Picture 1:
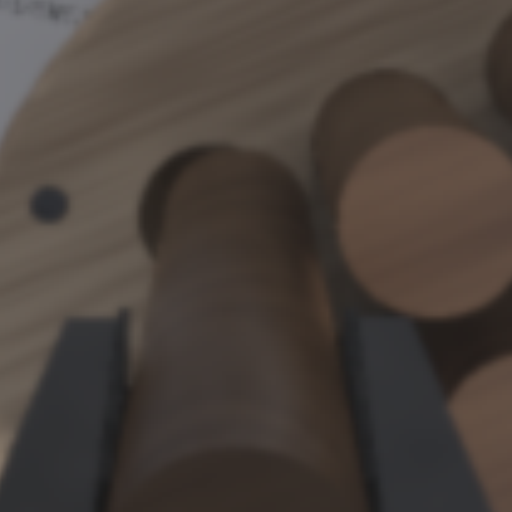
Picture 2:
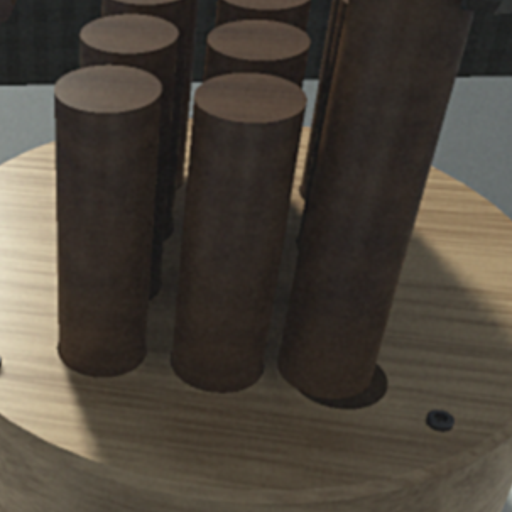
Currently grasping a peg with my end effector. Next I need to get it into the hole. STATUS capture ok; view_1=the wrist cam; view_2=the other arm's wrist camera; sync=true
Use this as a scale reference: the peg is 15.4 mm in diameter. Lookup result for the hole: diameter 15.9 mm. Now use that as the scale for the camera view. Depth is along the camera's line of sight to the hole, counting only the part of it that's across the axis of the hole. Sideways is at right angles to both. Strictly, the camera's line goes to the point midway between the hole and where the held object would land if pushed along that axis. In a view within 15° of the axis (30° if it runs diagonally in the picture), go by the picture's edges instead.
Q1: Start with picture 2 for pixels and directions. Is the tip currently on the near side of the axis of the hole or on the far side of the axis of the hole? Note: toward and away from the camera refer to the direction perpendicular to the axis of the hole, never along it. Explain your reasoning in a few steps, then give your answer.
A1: Tip at (323,368), hole at (338,377)
Gap along the axis ≈ 0.4 mm
Pushed straight in, it lands at (323,370)
Its miss has a component of 3.4 px to the far side
Scale that way ≈ 3.81 px/mm
Offset = 3.4 / 3.81 = 0.9 mm
=> far side
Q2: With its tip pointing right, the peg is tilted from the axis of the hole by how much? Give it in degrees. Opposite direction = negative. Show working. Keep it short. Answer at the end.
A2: Tip at (323,368)
50 mm back along its center line: (391,85)
If it were straight, that would be at (385,90)
The difference has a component of 4.1 px right
At about 7.8 px/mm, that's 4.1 / 7.8 = 0.5 mm
Its back end leans asin(0.5 / 50) = 1° that way, so its tip points left
=> -1
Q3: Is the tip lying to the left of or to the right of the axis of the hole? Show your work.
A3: Tip at (323,368), hole at (338,377)
Gap along the axis ≈ 0.4 mm
Pushed straight in, it lands at (323,370)
Its miss has a component of 15.7 px left
Scale that way ≈ 6.26 px/mm
Offset = 15.7 / 6.26 = 2.5 mm
=> left
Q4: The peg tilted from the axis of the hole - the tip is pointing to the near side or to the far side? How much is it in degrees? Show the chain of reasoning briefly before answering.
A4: Tip at (323,368)
50 mm back along its center line: (391,85)
If it were straight, that would be at (385,90)
The difference has a component of 5.9 px to the far side
At about 3.21 px/mm, that's 5.9 / 3.21 = 1.8 mm
Its back end leans asin(1.8 / 50) = 2° that way, so its tip points to the near side
=> 2° to the near side
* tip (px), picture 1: (237,219)
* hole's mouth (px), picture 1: (212,216)
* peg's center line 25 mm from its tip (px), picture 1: (237,275)
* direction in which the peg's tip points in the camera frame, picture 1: [0.00, -0.07, 1.00]
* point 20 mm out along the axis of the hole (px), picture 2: (361,280)
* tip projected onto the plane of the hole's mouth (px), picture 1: (237,218)
